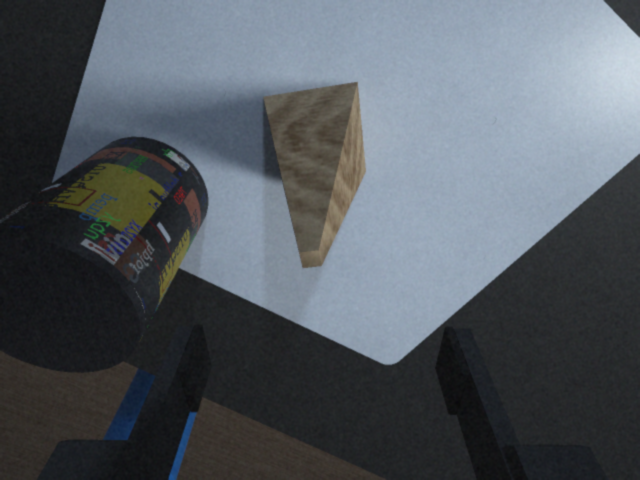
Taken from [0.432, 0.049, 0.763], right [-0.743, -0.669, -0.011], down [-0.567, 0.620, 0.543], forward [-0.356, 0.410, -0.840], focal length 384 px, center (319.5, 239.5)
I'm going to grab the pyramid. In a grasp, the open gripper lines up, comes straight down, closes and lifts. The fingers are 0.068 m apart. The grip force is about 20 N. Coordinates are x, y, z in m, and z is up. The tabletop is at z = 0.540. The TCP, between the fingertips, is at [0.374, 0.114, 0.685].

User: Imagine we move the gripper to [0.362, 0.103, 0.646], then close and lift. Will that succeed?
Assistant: No
